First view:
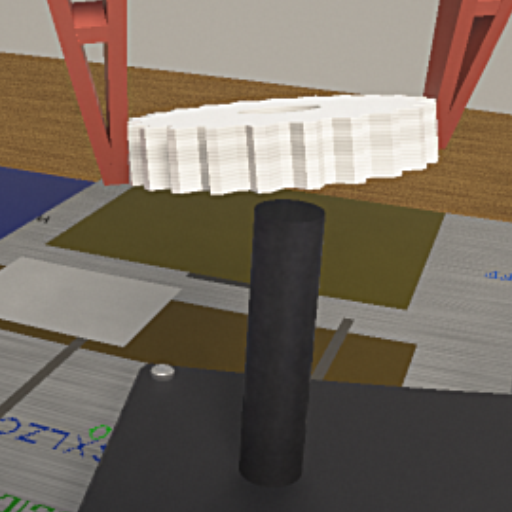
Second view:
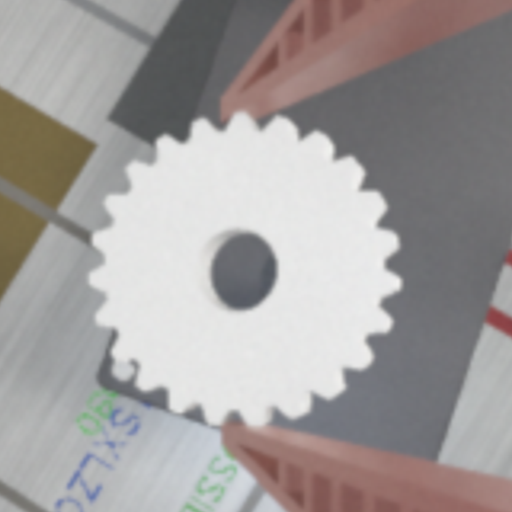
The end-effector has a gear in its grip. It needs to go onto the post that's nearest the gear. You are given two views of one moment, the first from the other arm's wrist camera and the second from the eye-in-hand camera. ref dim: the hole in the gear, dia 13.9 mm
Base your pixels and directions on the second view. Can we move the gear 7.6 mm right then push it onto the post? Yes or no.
No. Tilt the gear's rear end 10° right and 6° up in the image, pivoting on its lower end. Then make that move, and slide it straight on.
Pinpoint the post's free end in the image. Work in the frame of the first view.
[290, 210]
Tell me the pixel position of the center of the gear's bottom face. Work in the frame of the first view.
[283, 165]
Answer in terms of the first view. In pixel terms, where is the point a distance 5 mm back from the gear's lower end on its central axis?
[280, 135]
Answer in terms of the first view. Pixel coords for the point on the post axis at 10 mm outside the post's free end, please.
[294, 149]
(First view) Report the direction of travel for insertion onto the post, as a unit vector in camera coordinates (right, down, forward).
[-0.07, 0.96, 0.28]
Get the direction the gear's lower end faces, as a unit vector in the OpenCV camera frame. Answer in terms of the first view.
[0.07, 0.99, 0.14]
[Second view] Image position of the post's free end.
[292, 280]
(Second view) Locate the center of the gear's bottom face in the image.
[248, 272]
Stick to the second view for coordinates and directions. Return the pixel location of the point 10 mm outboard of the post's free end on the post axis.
[293, 271]
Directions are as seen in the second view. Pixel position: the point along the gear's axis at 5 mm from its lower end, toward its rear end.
[242, 271]
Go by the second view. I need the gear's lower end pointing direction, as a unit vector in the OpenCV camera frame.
[0.26, 0.00, 0.97]
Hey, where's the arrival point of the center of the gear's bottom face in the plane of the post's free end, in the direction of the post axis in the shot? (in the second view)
[249, 277]
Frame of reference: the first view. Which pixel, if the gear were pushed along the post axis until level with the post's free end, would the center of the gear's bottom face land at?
[281, 195]
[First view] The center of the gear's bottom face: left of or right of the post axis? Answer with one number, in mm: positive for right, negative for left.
-1.6
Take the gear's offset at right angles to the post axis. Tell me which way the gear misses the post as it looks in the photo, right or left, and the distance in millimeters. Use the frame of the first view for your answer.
Left, 1.6 millimeters
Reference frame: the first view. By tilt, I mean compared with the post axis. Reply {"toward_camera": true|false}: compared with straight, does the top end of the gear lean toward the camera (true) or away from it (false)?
{"toward_camera": false}
